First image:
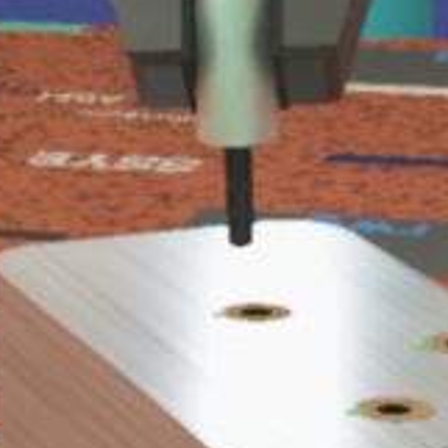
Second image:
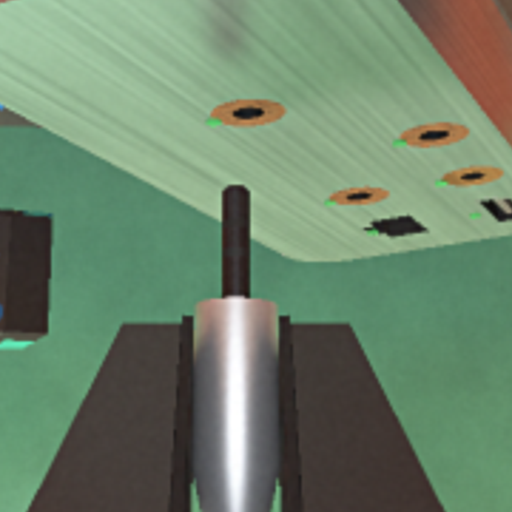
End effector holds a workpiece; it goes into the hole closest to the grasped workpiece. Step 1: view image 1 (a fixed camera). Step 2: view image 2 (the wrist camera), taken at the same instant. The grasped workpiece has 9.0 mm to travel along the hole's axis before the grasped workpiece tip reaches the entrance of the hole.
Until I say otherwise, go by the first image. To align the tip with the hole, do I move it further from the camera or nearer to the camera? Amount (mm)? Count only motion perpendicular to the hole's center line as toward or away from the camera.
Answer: Further, 1 mm
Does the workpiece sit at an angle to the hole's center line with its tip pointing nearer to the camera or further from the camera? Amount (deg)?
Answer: Further, 1°
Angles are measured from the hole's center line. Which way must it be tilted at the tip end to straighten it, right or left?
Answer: left
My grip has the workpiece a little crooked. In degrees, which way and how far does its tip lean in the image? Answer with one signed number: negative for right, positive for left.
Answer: -3°
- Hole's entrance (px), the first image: [256, 312]
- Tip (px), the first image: [241, 245]
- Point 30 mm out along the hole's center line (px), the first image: [261, 78]
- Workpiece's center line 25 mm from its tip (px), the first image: [235, 49]
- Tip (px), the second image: [235, 187]
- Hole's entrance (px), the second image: [248, 112]
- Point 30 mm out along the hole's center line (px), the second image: [262, 366]
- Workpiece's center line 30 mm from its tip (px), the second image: [235, 459]
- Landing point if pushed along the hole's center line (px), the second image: [232, 117]
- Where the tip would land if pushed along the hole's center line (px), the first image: [239, 315]
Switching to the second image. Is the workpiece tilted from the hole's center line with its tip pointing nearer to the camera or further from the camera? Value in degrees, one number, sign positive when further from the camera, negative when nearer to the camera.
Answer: -1
